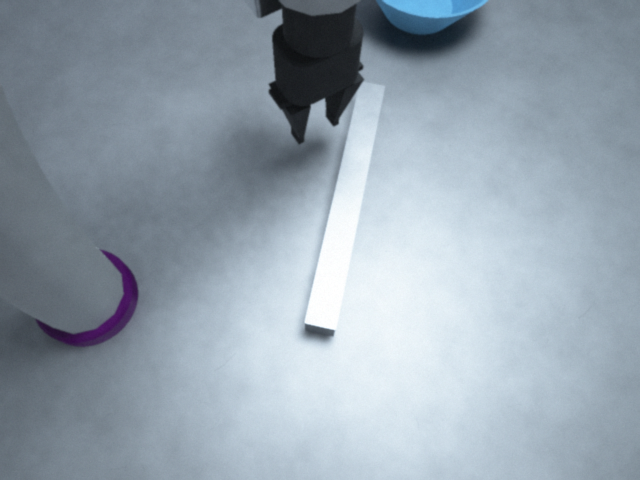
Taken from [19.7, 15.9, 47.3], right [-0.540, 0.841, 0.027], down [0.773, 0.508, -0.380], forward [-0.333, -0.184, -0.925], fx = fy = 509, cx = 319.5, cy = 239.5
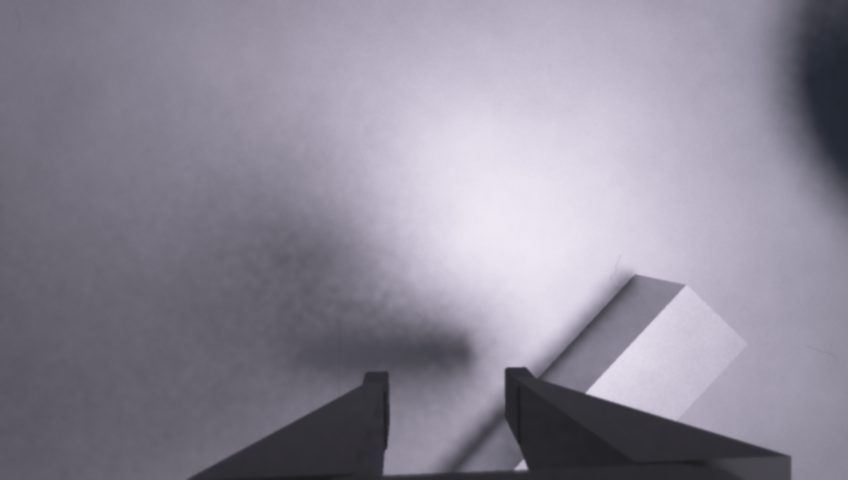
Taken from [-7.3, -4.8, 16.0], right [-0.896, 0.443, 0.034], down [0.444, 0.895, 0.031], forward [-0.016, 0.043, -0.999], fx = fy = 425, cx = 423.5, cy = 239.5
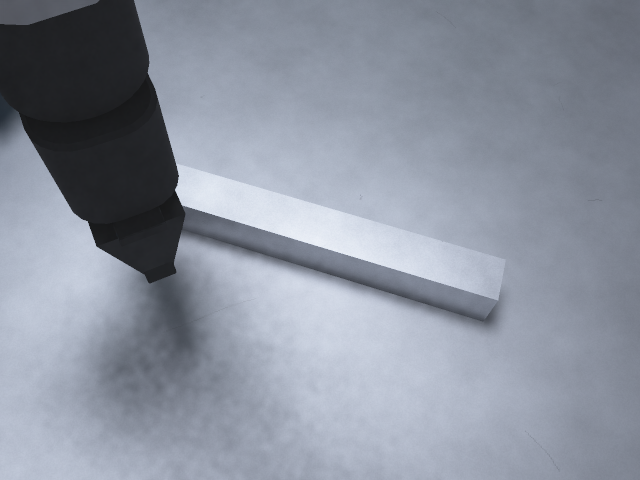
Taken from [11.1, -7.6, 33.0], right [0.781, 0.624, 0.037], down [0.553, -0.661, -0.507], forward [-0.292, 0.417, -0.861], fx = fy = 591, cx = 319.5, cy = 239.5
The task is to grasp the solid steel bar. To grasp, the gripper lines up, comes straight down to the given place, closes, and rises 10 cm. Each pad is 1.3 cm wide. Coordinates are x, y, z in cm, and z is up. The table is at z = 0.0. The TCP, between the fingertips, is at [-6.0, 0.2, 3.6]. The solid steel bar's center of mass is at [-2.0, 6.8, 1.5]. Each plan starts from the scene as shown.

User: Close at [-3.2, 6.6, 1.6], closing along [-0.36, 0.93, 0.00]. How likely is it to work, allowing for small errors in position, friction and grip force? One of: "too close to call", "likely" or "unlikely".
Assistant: too close to call

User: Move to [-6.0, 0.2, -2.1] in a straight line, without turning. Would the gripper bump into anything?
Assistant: Yes

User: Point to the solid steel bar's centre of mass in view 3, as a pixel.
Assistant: [279, 226]

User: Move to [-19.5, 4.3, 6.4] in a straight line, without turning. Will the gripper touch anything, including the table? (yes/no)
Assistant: no

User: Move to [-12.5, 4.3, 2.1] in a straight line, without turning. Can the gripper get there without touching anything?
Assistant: No
